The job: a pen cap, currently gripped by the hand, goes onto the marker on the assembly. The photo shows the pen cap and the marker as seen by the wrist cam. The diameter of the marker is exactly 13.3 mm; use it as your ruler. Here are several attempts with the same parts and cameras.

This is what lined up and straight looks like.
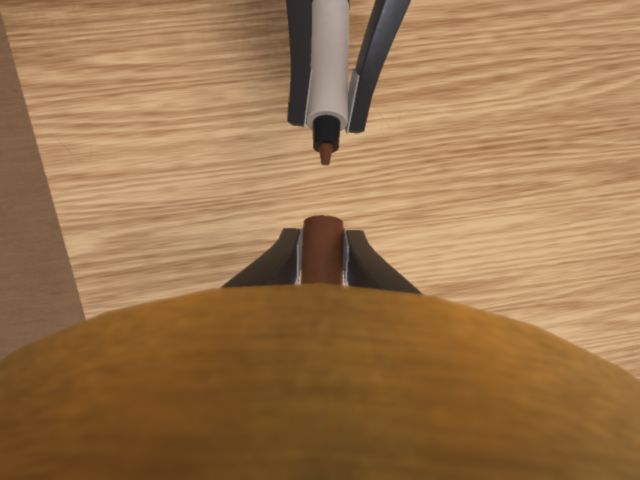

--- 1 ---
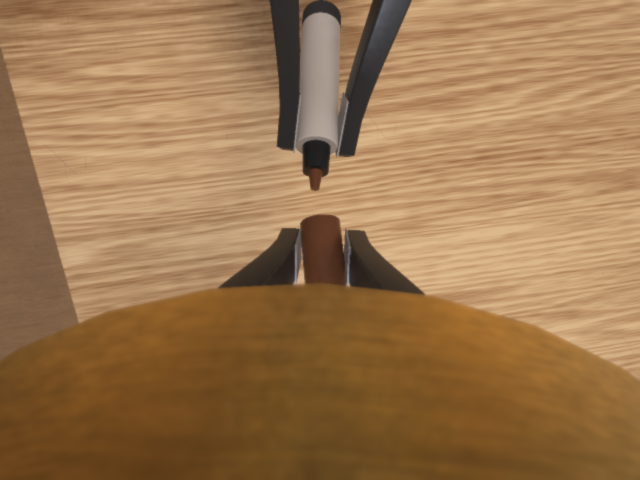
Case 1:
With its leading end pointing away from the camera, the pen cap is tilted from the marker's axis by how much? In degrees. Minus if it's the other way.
3
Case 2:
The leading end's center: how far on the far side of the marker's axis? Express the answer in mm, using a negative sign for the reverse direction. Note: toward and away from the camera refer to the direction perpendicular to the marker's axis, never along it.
-1.8
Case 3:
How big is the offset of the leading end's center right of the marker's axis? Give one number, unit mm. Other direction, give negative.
2.8
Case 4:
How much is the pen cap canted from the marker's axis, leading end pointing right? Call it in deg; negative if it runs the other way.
-7
